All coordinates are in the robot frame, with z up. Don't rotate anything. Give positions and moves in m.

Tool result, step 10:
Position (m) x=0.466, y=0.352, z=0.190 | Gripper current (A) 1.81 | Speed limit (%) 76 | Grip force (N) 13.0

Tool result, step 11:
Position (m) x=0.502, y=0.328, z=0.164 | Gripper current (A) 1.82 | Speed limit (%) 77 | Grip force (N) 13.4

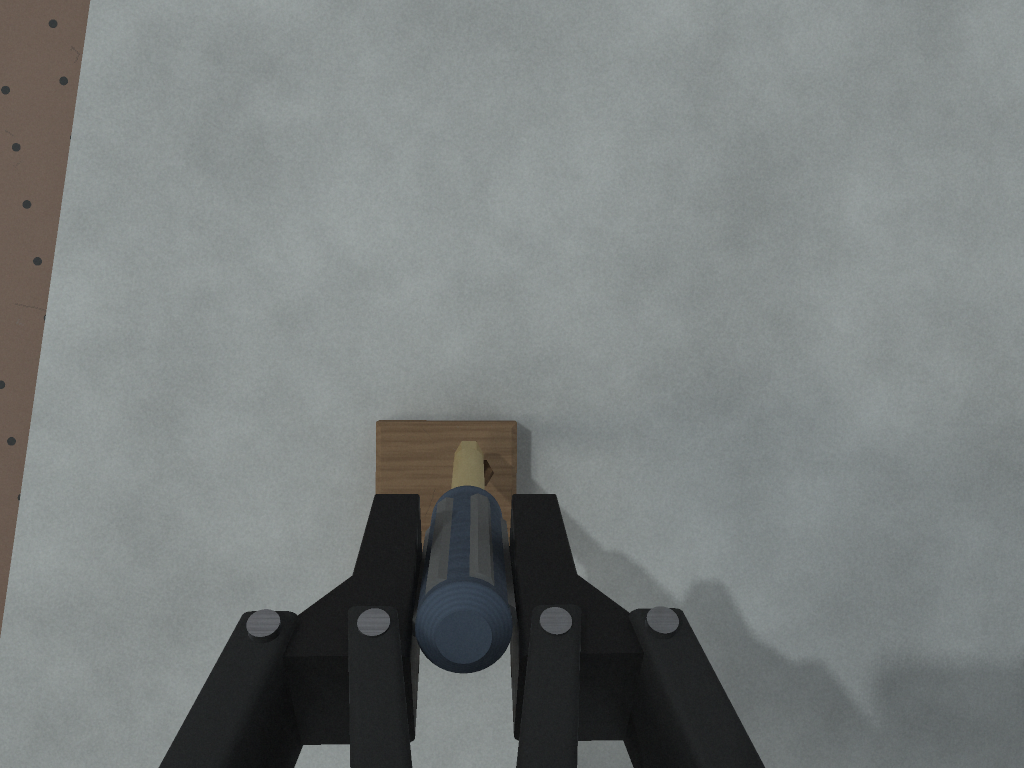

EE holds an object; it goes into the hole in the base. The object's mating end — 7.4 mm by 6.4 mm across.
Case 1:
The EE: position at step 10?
x=0.466, y=0.352, z=0.190
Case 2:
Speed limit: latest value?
77%
